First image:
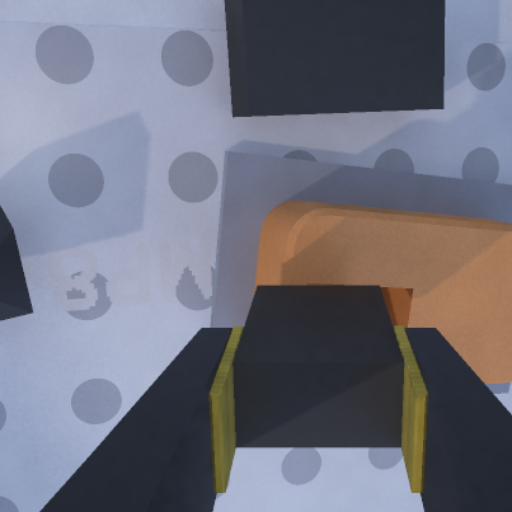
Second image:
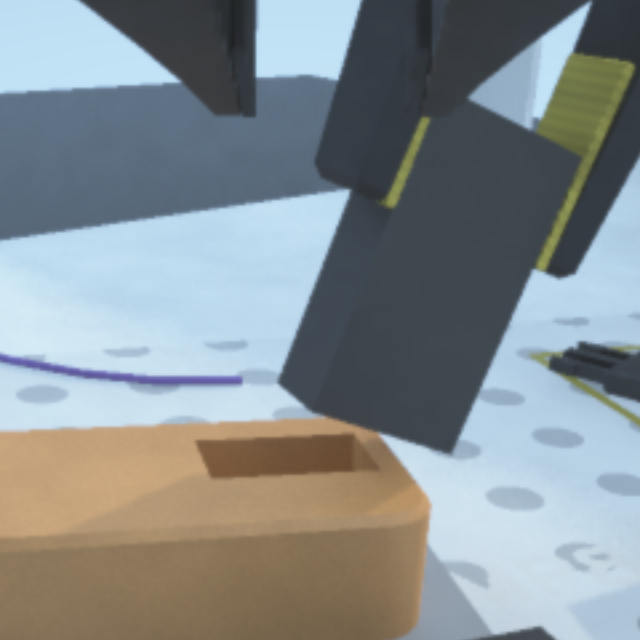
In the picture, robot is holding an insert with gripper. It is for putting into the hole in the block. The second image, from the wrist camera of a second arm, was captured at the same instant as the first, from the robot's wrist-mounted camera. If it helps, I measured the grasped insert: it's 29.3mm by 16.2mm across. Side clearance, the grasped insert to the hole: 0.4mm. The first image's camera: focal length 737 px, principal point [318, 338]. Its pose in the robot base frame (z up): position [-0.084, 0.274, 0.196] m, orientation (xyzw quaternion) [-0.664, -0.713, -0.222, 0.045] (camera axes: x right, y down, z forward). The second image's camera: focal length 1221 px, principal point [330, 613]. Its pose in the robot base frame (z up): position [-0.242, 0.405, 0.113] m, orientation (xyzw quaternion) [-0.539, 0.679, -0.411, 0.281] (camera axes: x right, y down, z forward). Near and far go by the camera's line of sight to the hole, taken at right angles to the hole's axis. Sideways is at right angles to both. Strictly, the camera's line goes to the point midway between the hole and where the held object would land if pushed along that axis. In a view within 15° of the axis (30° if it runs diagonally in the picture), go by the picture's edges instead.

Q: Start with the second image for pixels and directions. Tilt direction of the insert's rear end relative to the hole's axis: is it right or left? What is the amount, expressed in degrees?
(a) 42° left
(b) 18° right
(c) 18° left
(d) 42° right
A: b
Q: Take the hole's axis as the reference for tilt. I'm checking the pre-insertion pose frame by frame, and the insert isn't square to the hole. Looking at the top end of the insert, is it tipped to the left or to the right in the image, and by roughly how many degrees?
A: To the right, about 18°
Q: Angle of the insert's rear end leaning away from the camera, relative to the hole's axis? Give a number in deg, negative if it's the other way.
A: 11
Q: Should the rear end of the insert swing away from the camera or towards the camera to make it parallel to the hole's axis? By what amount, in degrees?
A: towards, 11°
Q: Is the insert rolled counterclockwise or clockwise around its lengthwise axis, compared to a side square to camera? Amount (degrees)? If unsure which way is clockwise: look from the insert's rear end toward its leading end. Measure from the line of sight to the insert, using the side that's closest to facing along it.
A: counterclockwise, 31°
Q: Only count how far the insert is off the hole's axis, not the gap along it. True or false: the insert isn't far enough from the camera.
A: False
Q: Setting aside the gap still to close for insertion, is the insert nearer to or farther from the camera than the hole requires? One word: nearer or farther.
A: farther
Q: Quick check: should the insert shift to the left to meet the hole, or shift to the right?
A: It should shift to the left.
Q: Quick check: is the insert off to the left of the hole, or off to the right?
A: It's off to the right.
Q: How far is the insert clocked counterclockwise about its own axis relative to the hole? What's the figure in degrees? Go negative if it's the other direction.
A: 8
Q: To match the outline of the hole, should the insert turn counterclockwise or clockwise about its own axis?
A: clockwise
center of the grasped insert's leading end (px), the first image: [318, 317]
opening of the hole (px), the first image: [357, 317]
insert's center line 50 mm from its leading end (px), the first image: [318, 397]
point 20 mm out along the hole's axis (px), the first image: [392, 337]
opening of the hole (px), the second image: [286, 455]
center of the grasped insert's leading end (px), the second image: [364, 419]
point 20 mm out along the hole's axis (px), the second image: [291, 345]
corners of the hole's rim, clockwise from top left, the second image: [194, 440], [354, 433], [381, 470], [211, 479]
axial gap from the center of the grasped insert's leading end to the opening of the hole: 6.6 mm
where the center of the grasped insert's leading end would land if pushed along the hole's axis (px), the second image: [361, 454]
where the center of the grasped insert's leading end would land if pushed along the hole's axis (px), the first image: [309, 311]
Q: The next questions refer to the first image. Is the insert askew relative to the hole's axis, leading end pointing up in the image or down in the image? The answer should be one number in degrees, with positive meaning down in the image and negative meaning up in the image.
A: -13
